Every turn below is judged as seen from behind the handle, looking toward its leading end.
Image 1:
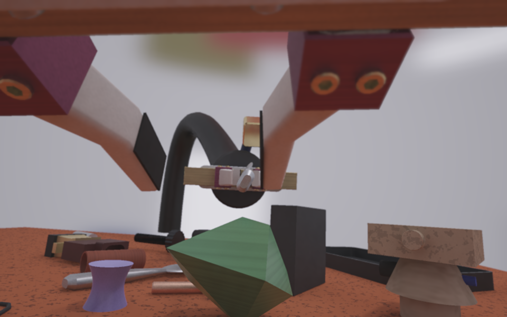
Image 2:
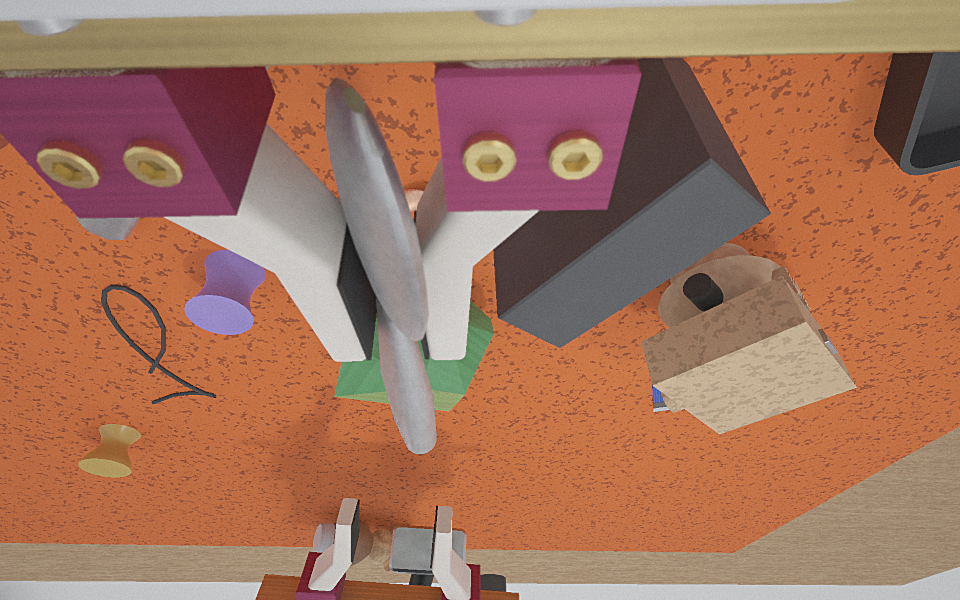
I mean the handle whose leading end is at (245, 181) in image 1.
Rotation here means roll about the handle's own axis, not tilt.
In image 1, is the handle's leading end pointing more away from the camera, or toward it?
toward
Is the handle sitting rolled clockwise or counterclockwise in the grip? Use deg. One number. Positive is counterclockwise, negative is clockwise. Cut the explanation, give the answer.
27
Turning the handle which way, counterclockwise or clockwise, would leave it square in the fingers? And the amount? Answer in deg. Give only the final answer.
27 degrees clockwise
